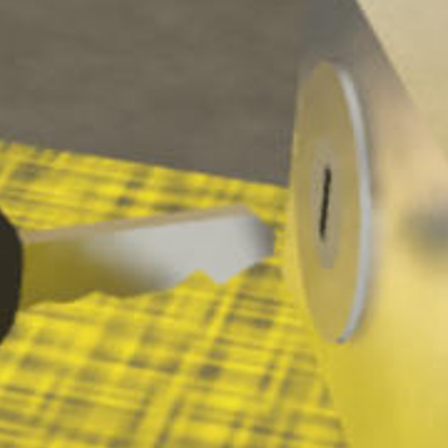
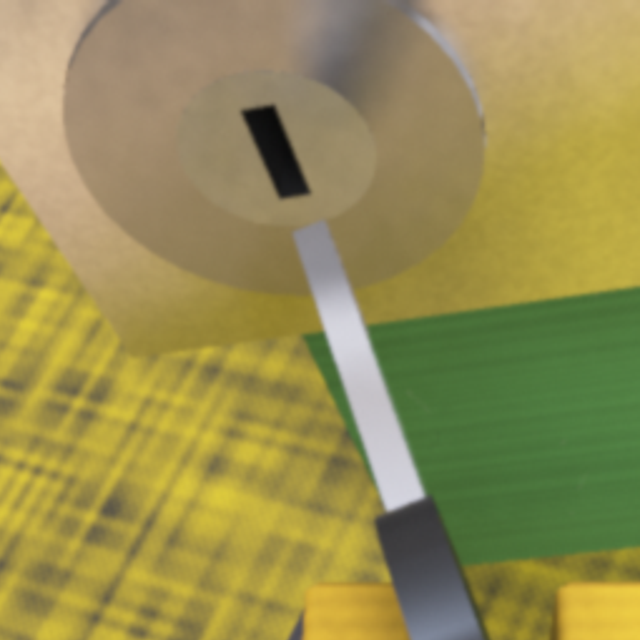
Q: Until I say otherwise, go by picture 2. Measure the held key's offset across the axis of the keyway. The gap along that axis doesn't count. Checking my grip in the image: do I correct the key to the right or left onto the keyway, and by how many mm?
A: Left, 3.3 mm

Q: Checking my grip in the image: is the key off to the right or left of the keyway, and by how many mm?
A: Right, 3.3 mm

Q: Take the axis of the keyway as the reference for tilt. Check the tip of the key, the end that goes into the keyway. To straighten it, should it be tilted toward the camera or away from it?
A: Toward the camera

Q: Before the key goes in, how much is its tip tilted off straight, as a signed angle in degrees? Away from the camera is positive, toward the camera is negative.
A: +11°

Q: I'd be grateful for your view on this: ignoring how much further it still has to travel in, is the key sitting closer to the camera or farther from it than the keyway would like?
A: farther

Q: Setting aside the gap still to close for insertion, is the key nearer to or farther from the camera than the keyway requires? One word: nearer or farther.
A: farther

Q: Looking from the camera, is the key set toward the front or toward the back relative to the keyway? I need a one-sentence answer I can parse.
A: It is set toward the back.

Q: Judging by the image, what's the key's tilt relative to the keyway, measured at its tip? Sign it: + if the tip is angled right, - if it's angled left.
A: -15°

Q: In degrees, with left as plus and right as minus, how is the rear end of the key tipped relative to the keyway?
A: -15°
